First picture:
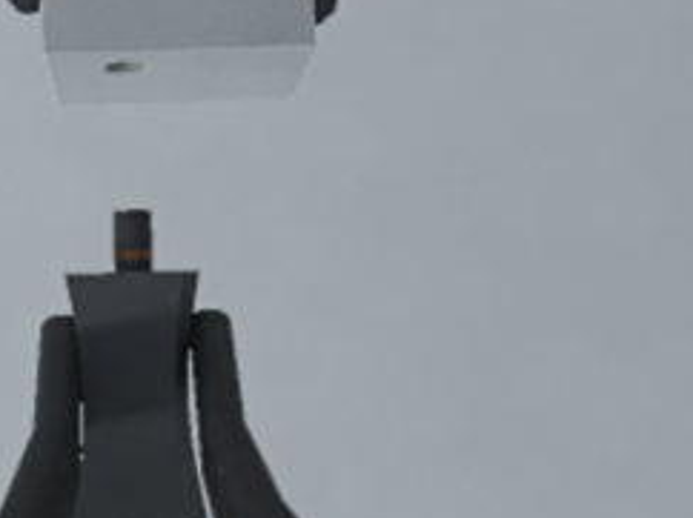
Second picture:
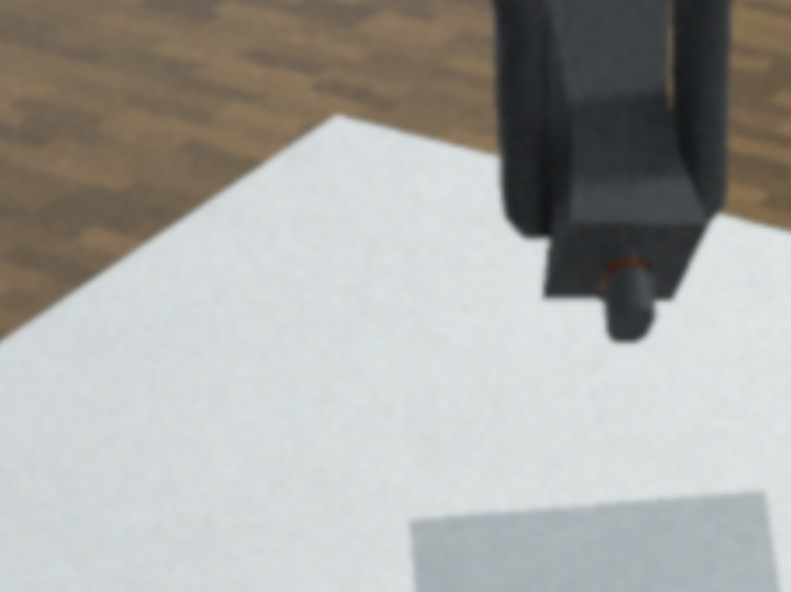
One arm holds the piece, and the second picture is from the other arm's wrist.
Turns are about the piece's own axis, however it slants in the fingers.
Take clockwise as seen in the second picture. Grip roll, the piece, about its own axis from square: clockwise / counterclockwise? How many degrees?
10° clockwise

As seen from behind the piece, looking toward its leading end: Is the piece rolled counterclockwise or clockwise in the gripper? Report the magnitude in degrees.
10° counterclockwise

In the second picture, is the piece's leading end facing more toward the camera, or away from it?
Toward
